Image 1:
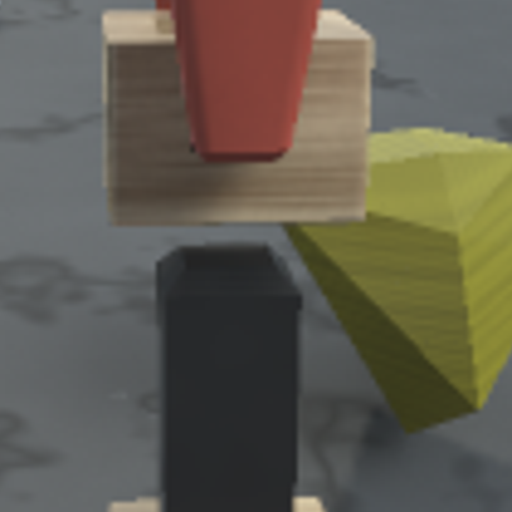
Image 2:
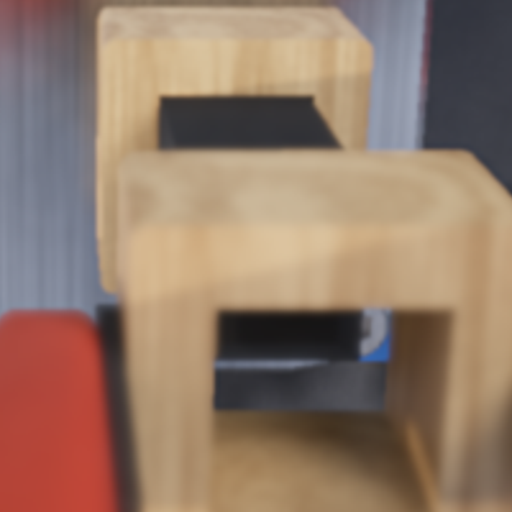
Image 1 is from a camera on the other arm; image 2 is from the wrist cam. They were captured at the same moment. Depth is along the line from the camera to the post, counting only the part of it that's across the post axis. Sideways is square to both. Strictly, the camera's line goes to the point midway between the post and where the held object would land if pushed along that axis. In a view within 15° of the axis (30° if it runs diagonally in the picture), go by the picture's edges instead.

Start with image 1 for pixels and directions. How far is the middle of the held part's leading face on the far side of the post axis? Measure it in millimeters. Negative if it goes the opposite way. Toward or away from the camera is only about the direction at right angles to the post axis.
0.0

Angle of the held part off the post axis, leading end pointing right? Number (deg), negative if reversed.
0
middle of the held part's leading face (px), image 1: (226, 197)
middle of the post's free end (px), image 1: (226, 255)
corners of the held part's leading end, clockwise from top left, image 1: (104, 174), (328, 170), (367, 223), (109, 228)
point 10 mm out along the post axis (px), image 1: (228, 139)
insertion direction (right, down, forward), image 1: [0.01, 0.94, 0.34]
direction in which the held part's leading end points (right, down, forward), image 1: [0.01, 0.94, 0.34]
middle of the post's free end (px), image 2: (278, 287)
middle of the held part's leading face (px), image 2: (290, 317)
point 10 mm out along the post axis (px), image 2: (301, 348)
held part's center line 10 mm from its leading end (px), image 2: (315, 384)
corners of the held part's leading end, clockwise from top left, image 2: (119, 150), (477, 150), (449, 473), (115, 473)
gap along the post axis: 5.1 mm
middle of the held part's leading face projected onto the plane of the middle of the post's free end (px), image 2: (278, 288)
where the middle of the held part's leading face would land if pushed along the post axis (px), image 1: (226, 255)
